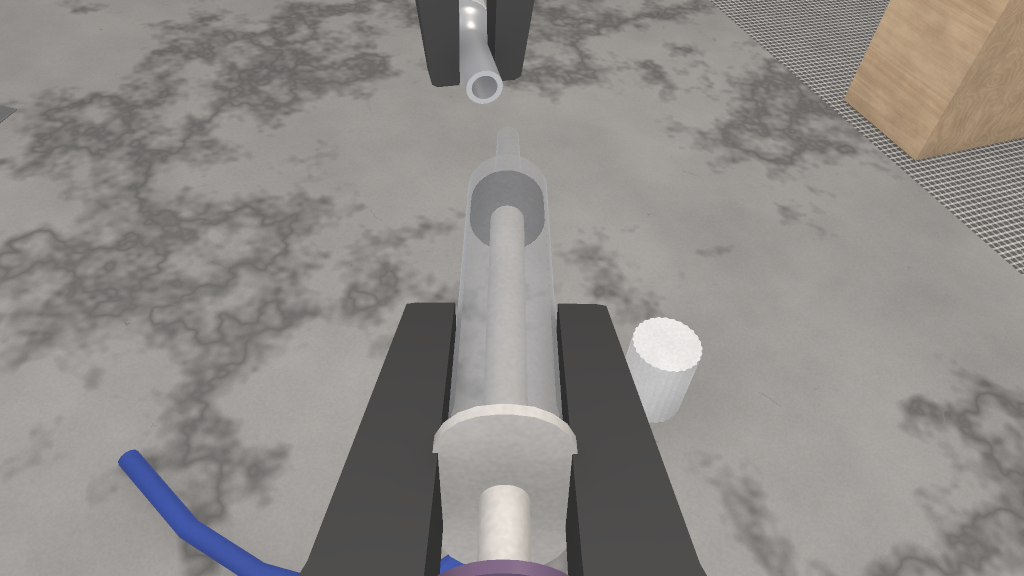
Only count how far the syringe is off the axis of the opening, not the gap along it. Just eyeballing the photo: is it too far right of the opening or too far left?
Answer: It's too far right.
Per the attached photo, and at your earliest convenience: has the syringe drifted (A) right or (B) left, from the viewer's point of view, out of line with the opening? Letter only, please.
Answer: A
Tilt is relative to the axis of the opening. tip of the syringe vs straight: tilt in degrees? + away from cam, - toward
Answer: +11°
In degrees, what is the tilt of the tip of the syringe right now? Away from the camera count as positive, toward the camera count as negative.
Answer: +11°
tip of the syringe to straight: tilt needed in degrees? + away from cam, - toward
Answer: -11°
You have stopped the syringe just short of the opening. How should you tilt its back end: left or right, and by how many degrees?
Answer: Right, 10°
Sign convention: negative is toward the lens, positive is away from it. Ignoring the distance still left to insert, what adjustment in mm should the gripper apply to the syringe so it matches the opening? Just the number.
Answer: 1.8
